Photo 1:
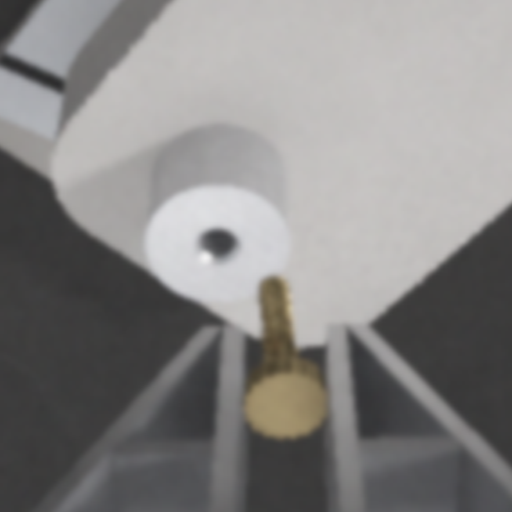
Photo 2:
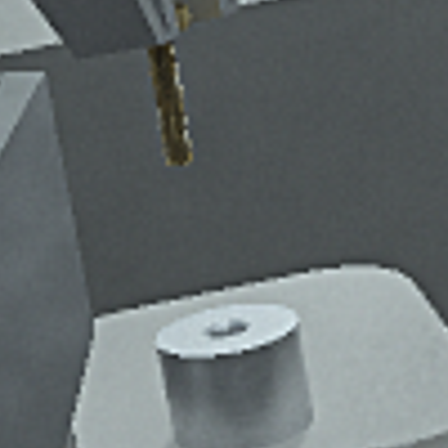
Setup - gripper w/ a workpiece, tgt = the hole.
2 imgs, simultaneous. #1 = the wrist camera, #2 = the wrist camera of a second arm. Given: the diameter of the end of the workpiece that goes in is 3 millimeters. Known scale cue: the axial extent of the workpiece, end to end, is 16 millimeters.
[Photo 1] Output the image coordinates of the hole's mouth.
[217, 246]
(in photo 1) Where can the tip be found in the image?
[273, 286]
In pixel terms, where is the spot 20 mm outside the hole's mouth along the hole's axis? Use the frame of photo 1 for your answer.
[213, 379]
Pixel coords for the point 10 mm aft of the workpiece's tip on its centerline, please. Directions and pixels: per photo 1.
[281, 356]
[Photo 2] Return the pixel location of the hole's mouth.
[226, 329]
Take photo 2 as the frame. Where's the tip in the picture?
[179, 163]
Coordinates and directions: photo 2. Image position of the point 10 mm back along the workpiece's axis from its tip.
[163, 70]
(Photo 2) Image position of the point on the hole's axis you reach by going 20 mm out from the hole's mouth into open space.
[194, 146]
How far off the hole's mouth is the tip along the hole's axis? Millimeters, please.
15.9 mm
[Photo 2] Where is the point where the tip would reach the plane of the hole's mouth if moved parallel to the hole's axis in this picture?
[205, 304]
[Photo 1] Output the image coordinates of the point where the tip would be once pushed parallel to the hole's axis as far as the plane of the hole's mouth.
[271, 183]
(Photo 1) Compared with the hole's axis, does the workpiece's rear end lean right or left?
right
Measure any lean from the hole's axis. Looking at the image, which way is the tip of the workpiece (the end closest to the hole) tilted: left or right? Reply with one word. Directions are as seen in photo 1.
left
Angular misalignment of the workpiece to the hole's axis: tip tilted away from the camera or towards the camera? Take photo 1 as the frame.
away
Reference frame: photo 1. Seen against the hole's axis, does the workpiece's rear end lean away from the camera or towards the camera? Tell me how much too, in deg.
3 deg towards
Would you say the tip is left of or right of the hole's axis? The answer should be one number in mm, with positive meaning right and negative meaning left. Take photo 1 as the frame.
+5.4
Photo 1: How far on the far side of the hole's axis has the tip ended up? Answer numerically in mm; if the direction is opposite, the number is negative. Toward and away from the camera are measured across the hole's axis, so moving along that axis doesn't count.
-7.8
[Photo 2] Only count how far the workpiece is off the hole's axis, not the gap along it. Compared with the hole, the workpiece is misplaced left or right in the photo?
Left
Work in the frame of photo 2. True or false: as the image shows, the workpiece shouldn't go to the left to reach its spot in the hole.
True
